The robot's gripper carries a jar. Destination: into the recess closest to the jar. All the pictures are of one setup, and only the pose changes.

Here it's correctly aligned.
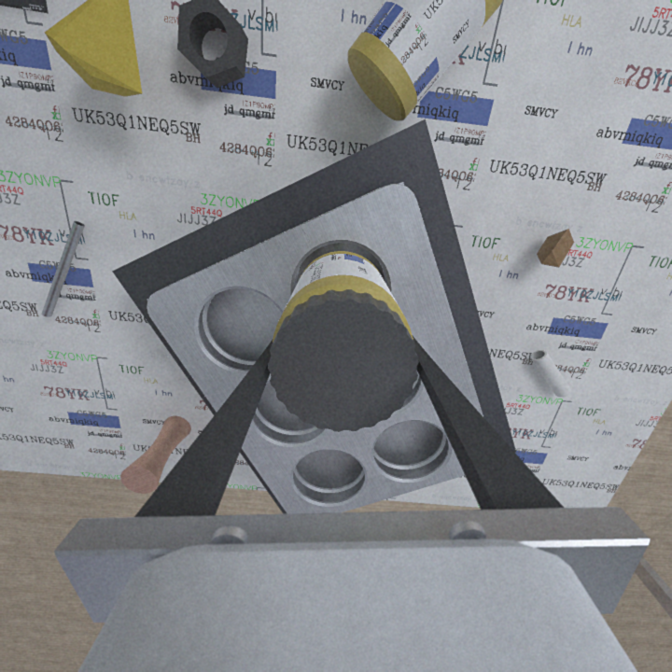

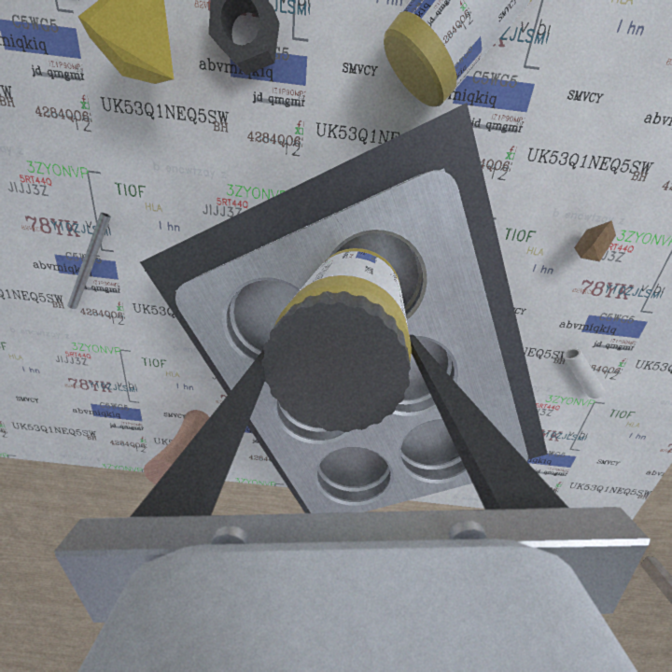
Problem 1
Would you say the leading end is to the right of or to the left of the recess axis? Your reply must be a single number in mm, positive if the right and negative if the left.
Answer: -11.7
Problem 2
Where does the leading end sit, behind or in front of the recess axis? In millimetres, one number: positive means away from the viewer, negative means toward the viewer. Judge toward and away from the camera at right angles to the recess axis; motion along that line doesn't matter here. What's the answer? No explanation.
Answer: 2.0
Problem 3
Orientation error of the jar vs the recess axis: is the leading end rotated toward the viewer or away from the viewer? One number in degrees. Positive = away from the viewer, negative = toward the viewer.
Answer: 0
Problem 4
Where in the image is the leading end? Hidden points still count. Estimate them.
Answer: (355, 292)
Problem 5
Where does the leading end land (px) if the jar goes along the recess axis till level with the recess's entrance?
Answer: (355, 291)

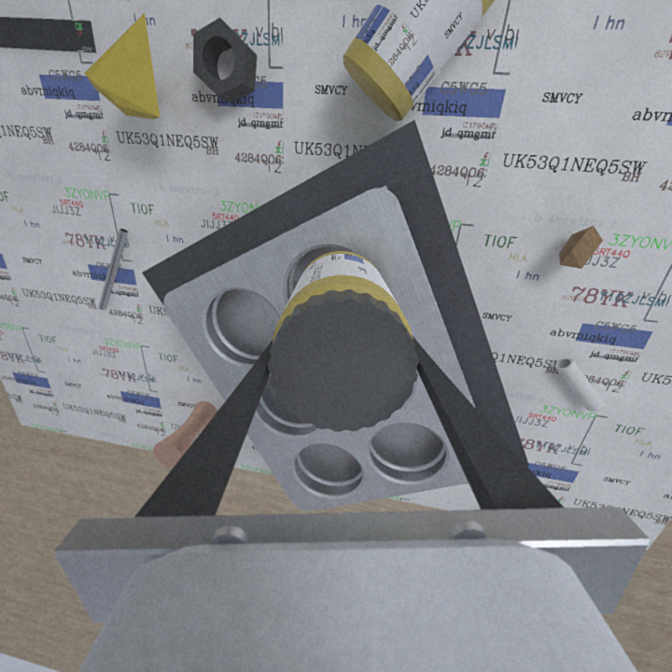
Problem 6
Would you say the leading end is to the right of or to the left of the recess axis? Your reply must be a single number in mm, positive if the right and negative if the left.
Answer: 9.7
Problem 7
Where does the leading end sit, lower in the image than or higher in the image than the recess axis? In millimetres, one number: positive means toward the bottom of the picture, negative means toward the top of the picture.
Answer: -3.4
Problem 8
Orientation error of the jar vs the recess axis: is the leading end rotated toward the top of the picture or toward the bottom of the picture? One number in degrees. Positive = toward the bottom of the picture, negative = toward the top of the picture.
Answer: 1
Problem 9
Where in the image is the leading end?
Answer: (341, 294)
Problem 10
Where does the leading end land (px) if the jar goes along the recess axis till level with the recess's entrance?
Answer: (344, 289)

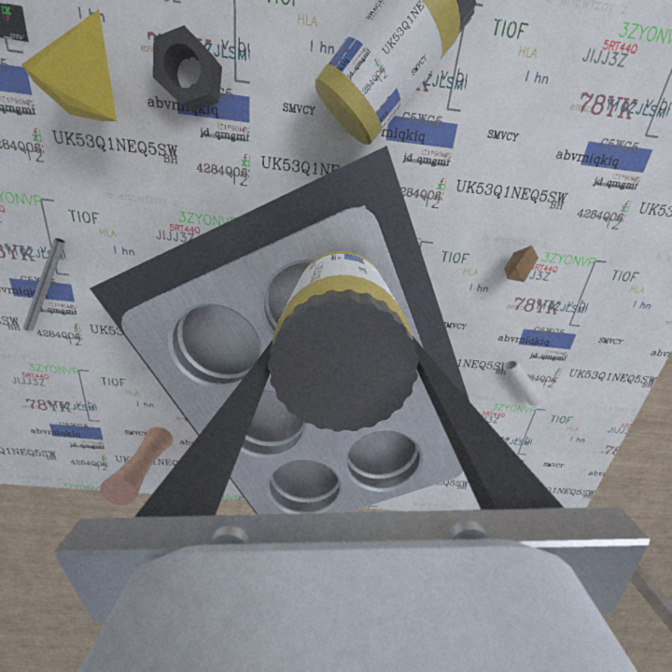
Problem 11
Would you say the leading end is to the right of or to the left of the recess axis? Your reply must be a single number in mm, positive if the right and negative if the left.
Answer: 19.3
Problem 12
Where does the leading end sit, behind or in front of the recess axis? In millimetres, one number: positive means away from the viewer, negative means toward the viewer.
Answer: -14.5
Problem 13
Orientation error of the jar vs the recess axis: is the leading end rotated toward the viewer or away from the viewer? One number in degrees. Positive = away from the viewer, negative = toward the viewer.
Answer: -1
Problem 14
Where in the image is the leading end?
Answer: (341, 294)
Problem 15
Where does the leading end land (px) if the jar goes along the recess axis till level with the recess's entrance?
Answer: (340, 290)

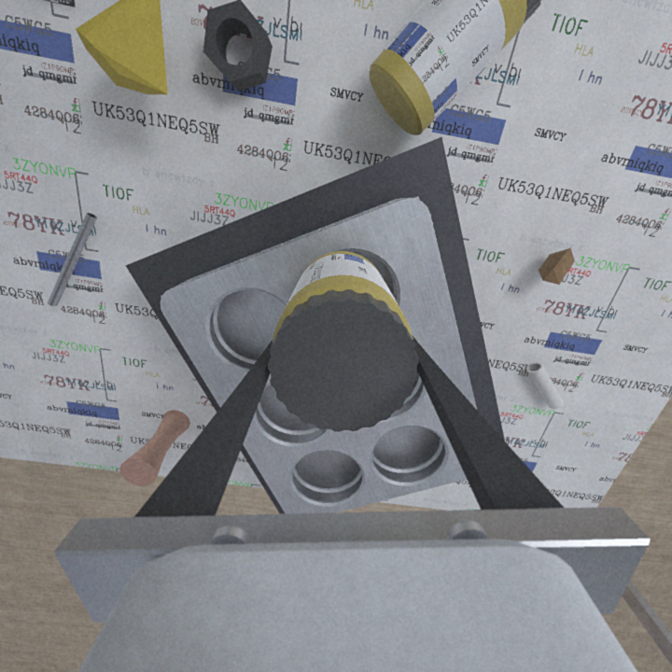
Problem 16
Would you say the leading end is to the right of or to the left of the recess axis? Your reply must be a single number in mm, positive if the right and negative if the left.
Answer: -6.5
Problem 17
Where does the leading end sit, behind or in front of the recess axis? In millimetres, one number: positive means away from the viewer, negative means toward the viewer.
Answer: -6.2
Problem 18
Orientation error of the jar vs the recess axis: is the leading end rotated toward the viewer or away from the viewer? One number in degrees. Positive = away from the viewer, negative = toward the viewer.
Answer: 0
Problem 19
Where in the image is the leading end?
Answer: (341, 294)
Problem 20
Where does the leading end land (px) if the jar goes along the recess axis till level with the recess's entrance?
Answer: (340, 290)

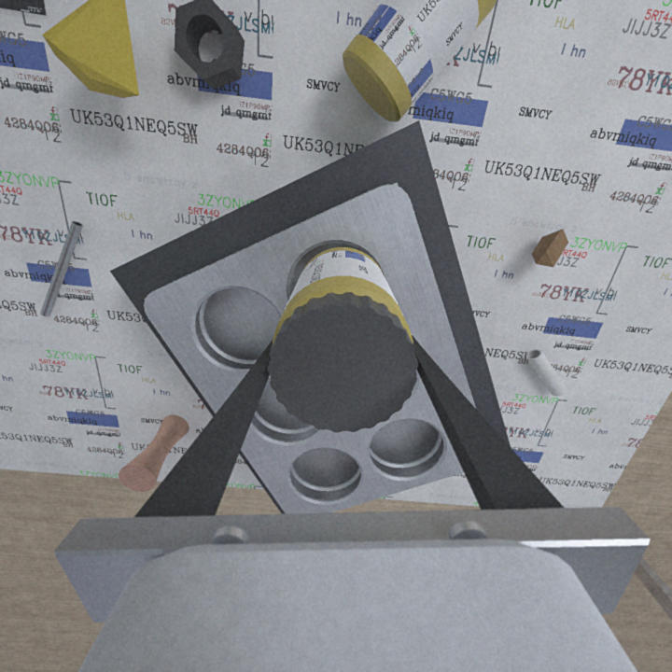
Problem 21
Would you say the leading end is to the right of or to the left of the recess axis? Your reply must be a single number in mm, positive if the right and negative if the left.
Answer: 3.8
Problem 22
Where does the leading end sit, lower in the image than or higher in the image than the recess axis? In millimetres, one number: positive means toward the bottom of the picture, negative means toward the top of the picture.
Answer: -2.7
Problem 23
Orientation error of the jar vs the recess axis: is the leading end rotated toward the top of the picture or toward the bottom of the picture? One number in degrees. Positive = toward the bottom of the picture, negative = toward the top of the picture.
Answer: -2
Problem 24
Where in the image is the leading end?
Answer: (342, 291)
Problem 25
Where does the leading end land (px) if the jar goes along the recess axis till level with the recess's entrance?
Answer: (341, 287)

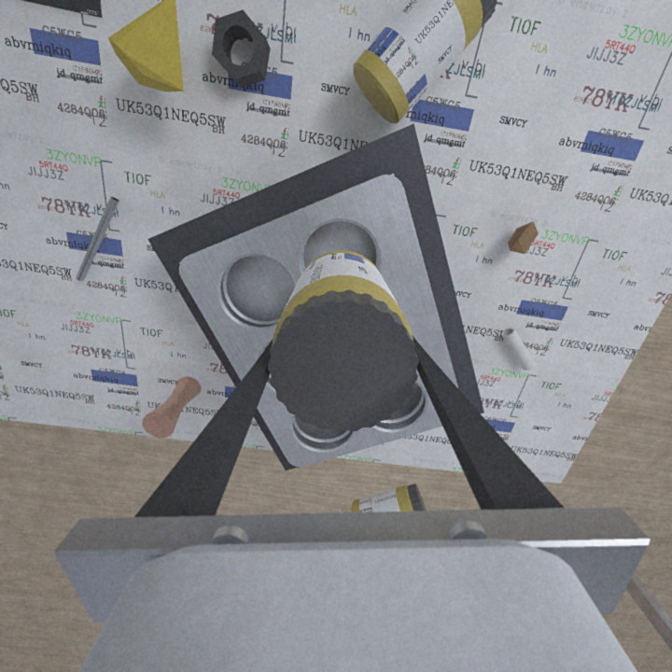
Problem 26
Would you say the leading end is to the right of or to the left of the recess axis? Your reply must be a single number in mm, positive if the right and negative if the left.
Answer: 0.2
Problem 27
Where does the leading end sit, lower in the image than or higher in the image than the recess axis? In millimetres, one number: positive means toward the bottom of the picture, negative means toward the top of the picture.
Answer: 8.6
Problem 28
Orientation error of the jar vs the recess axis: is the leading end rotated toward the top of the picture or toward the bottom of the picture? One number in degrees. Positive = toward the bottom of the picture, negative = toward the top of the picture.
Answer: 0
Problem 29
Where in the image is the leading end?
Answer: (341, 293)
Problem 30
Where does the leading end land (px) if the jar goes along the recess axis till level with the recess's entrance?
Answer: (340, 273)

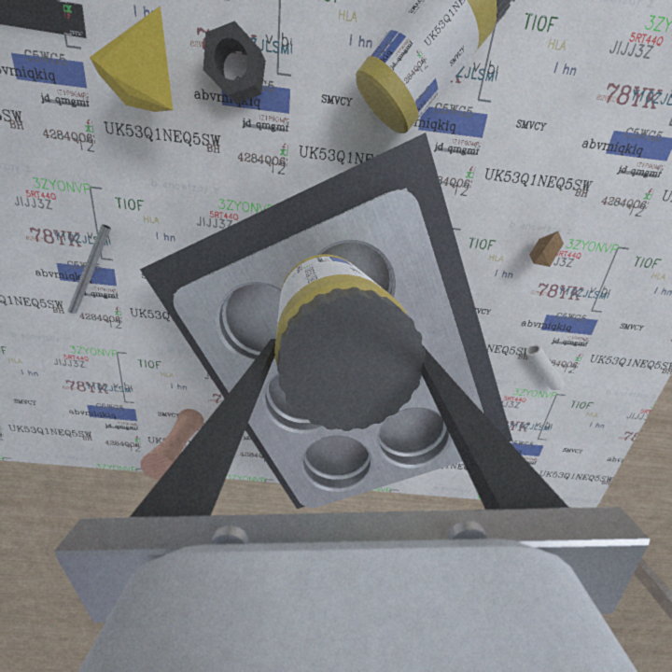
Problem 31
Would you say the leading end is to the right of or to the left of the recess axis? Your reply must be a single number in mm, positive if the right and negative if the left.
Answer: -16.7
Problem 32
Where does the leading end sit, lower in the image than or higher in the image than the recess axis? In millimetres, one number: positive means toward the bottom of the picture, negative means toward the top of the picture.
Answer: 0.3
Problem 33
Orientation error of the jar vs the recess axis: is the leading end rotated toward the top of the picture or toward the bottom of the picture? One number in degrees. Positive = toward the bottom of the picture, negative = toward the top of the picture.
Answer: 1
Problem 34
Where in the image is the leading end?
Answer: (324, 298)
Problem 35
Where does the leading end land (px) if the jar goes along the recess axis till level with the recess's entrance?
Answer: (326, 287)
